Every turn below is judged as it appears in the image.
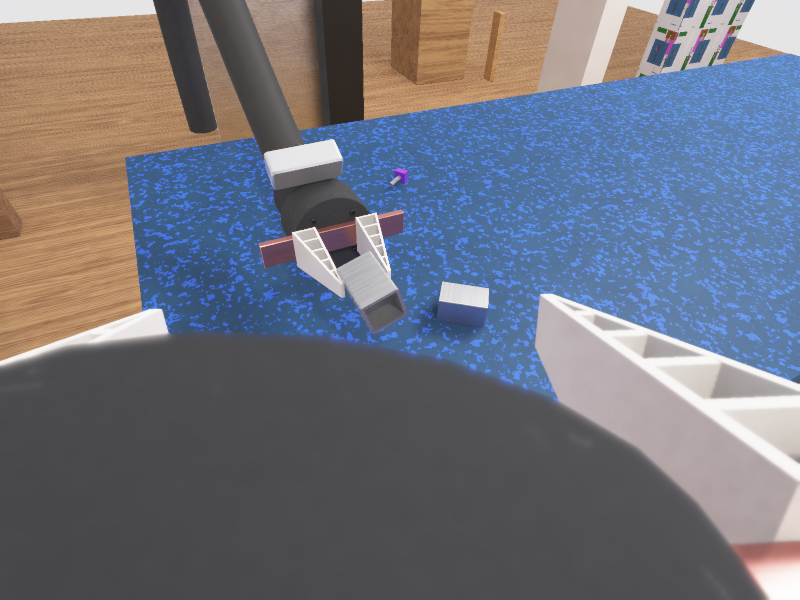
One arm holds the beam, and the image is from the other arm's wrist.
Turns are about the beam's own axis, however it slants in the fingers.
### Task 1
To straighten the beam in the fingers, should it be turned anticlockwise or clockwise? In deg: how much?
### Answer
Clockwise, 17°

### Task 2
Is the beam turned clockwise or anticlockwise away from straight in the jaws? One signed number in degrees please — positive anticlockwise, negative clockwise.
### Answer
17
